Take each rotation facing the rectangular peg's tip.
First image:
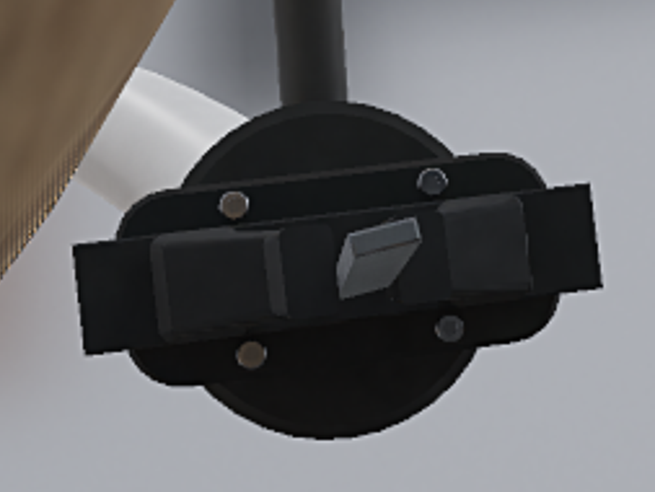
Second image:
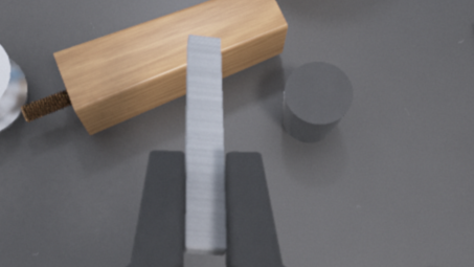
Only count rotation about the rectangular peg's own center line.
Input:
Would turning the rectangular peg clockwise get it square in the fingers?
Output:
yes
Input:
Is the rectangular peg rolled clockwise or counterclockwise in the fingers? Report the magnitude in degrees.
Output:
8° counterclockwise
